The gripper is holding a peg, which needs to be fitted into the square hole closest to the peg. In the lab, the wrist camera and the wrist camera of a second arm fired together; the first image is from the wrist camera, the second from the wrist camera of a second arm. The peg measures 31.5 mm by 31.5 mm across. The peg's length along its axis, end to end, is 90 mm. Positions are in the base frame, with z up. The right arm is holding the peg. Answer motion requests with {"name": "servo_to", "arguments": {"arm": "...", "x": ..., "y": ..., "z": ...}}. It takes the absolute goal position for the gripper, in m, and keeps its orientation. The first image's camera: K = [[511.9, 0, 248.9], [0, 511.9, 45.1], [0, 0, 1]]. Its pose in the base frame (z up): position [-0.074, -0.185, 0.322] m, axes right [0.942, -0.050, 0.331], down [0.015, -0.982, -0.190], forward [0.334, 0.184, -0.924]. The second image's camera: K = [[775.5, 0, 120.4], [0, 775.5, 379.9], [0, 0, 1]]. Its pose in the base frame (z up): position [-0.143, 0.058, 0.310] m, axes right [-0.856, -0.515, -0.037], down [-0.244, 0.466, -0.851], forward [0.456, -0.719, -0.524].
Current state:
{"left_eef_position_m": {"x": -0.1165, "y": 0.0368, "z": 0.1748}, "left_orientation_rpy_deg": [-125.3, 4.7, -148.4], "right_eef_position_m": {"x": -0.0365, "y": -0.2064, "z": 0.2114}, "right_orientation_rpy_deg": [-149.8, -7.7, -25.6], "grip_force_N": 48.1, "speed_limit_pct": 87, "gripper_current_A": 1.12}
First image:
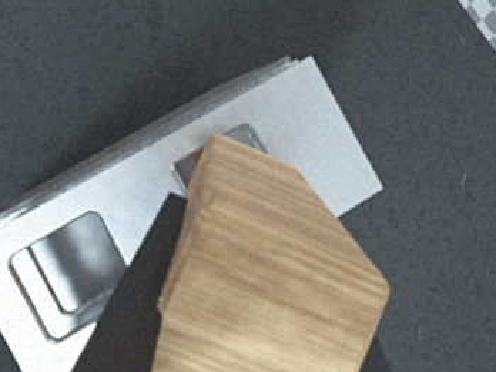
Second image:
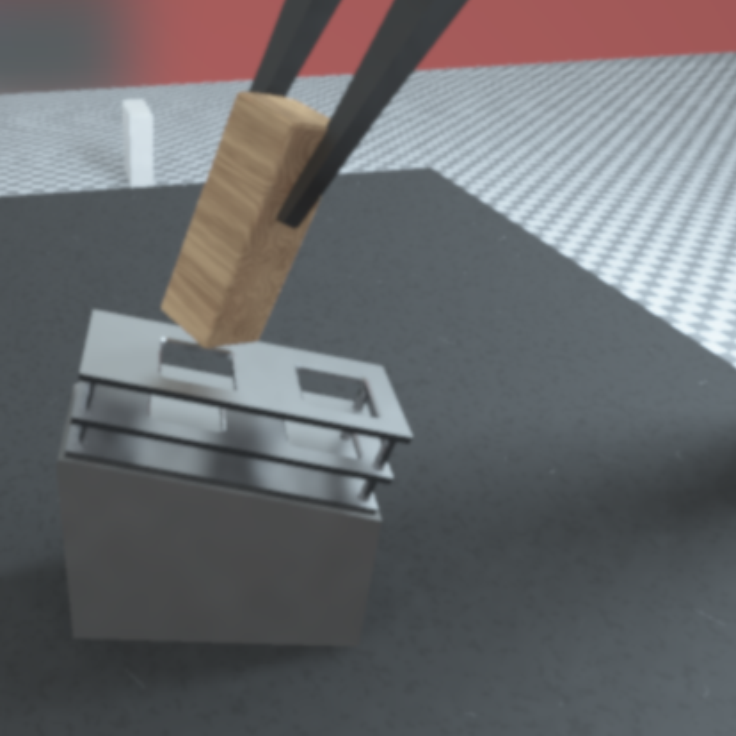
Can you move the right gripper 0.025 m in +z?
{"name": "servo_to", "arguments": {"arm": "right", "x": -0.0365, "y": -0.2064, "z": 0.2364}}

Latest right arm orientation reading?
[-149.8, -7.7, -25.6]

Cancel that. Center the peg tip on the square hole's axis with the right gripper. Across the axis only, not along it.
{"name": "servo_to", "arguments": {"arm": "right", "x": -0.0366, "y": -0.2062, "z": 0.2114}}
